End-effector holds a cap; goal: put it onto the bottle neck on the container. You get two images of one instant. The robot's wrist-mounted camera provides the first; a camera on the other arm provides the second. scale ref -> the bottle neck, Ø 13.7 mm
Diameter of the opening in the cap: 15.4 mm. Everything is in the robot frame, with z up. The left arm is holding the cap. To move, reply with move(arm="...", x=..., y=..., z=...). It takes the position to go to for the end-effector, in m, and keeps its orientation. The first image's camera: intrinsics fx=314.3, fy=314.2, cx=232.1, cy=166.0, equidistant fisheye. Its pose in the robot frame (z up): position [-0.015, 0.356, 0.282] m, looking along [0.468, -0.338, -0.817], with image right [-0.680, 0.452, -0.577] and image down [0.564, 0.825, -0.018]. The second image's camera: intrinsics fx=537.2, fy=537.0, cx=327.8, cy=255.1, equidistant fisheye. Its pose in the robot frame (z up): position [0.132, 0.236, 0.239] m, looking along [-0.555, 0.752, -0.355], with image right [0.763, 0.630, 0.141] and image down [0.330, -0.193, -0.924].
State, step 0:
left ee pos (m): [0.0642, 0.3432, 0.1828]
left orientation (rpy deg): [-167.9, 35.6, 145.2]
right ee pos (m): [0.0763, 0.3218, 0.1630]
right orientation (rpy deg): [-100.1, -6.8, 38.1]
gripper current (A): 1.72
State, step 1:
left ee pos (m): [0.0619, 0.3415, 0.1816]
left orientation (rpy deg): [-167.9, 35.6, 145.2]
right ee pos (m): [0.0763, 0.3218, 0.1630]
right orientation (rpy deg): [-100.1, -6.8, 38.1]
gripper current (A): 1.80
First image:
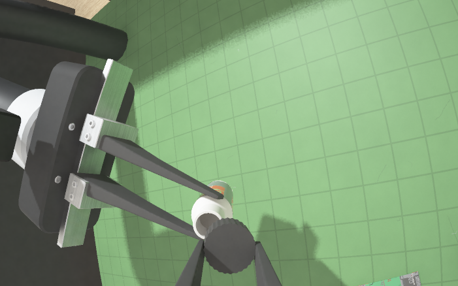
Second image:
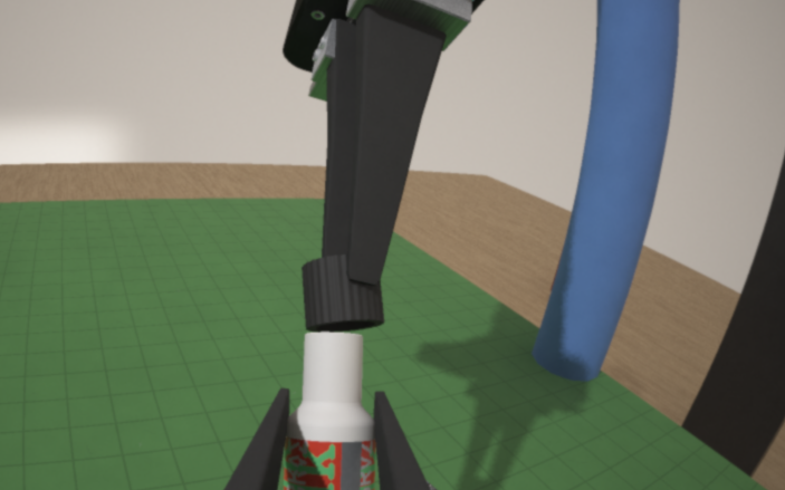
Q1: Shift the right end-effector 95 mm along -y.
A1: move(arm="right", x=0.0763, y=0.2268, z=0.1630)

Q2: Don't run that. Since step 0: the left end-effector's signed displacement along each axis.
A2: [-0.0023, -0.0017, -0.0012]

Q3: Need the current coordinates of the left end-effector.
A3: [0.0619, 0.3415, 0.1816]
